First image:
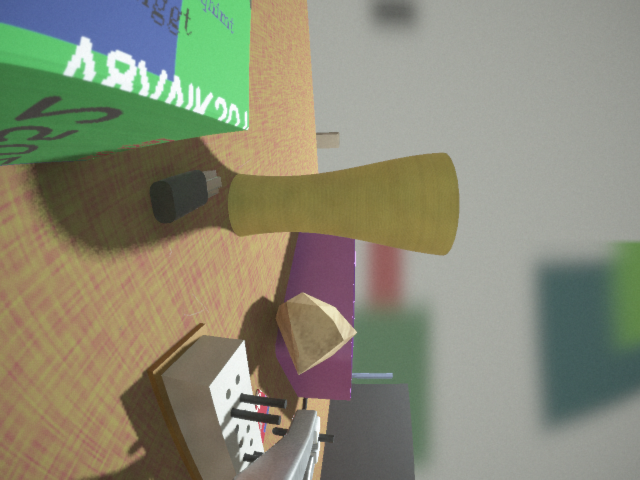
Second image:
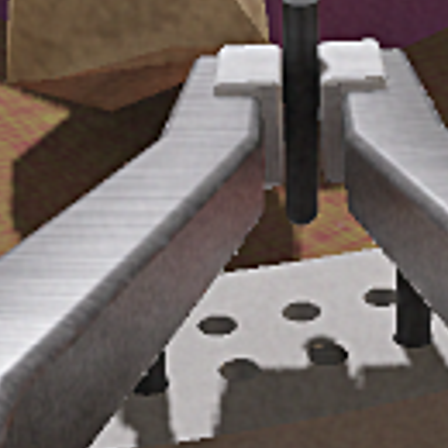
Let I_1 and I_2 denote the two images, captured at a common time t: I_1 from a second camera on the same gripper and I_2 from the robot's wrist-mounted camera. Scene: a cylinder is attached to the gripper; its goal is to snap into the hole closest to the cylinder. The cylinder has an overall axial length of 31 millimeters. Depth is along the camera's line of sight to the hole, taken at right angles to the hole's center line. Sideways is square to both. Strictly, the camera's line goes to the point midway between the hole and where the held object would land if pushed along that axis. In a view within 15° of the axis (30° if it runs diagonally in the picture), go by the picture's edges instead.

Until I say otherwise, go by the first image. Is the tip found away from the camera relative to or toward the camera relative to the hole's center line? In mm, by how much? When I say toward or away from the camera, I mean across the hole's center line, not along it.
Away, 2.6 mm

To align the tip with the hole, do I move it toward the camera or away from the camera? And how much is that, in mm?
Toward, 2.6 mm

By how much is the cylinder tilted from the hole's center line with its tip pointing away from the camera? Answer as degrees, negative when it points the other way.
1.7

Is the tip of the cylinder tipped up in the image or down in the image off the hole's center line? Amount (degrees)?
Up, 2.2 degrees

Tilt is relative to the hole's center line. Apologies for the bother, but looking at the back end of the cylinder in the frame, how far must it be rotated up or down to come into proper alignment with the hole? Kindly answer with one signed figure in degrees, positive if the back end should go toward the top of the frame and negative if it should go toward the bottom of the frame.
+2.2°
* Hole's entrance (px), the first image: (248, 429)
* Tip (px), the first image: (272, 430)
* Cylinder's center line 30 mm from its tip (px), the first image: (331, 438)
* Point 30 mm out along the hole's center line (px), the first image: (306, 437)
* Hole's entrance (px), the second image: (301, 311)
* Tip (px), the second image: (301, 223)
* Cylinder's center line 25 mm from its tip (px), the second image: (300, 45)
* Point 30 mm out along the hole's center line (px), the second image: (296, 102)
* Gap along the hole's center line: 11.8 mm
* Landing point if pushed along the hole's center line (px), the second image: (303, 300)
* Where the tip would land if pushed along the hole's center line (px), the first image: (250, 426)

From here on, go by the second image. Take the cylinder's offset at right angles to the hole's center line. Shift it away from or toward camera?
Toward

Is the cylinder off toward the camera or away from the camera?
away from the camera

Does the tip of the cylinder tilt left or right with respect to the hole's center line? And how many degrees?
Left, 0.9 degrees
